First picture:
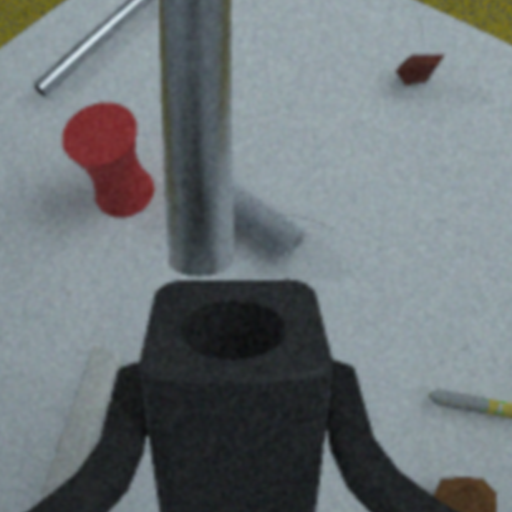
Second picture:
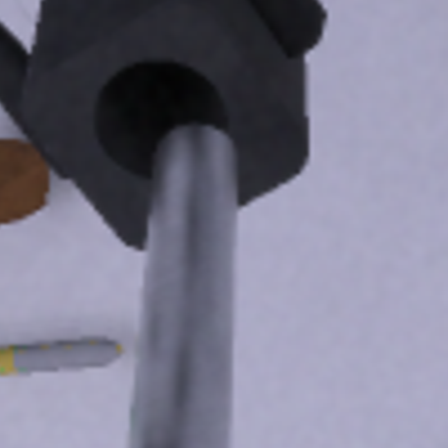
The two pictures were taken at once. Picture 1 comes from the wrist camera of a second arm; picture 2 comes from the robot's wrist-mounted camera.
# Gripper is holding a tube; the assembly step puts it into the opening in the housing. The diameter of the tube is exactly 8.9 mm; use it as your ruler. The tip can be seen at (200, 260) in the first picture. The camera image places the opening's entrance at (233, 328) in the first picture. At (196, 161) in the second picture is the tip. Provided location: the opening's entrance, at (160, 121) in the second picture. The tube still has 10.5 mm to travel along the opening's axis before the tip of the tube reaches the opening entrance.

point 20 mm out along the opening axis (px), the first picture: (231, 200)
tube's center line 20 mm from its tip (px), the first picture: (196, 119)
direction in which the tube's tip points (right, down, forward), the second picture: [0.00, -0.68, 0.73]
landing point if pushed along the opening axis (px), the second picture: (199, 112)
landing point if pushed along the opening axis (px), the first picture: (203, 323)
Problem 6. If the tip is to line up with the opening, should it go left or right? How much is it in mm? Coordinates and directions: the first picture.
4 mm right
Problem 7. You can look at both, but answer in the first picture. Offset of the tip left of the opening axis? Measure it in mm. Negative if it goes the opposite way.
4
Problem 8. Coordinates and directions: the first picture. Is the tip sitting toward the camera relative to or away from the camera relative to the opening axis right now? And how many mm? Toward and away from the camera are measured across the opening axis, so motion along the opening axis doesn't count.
1 mm away
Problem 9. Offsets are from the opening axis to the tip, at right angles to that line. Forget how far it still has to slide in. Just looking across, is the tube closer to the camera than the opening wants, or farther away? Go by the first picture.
farther away
